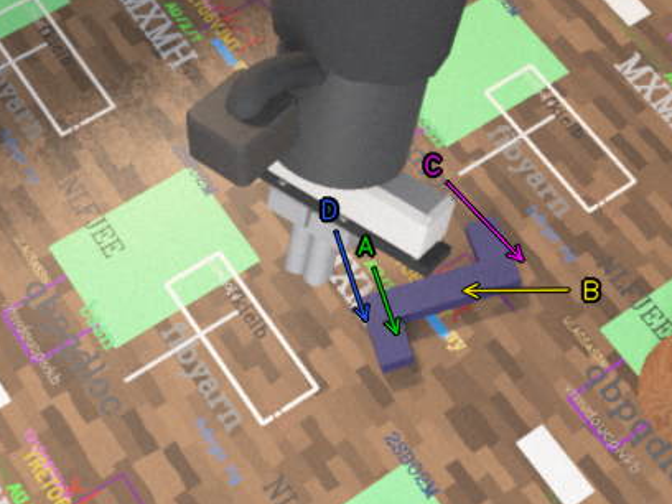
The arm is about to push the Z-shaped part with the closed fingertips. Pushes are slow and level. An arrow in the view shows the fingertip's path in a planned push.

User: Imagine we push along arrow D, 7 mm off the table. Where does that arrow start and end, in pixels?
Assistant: From (335, 231) to (365, 319)

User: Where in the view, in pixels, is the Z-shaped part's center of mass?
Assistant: (440, 293)

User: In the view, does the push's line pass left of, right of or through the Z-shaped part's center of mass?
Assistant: Left of it

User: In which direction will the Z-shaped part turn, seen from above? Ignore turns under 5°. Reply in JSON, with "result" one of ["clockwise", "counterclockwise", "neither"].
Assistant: {"result": "counterclockwise"}
